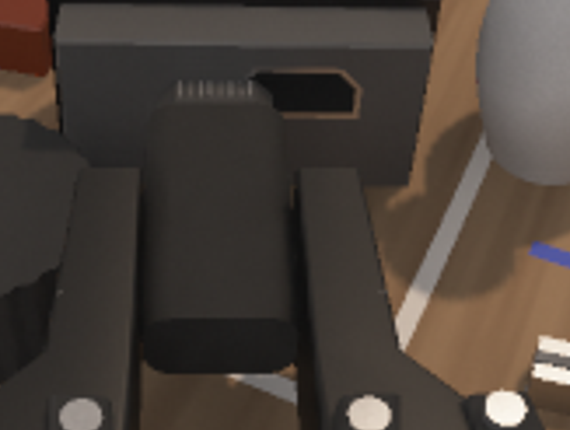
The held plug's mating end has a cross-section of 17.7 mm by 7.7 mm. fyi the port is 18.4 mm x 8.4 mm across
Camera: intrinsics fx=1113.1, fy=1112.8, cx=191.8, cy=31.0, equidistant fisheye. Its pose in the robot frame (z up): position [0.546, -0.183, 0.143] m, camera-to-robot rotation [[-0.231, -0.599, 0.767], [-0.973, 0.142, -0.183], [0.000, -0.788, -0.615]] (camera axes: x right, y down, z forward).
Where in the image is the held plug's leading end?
(214, 97)
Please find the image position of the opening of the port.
(297, 93)
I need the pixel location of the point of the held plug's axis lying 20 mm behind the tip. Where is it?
(217, 191)
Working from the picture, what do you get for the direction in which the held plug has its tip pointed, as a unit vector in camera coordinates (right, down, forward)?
[0.00, -0.63, 0.78]
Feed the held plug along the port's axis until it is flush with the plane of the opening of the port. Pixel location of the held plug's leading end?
(214, 95)
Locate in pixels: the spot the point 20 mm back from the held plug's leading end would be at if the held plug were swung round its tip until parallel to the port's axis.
(213, 190)
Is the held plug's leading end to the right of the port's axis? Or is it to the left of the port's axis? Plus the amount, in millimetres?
13 mm left
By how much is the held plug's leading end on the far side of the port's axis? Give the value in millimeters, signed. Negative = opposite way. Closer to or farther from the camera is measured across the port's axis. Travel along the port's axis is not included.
0
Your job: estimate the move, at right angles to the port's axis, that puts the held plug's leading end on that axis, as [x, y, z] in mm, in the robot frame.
[-3.3, -12.4, 0.7]
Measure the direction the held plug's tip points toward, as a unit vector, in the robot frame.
[0.97, -0.23, 0.01]
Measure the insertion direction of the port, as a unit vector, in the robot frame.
[0.97, -0.26, 0.00]
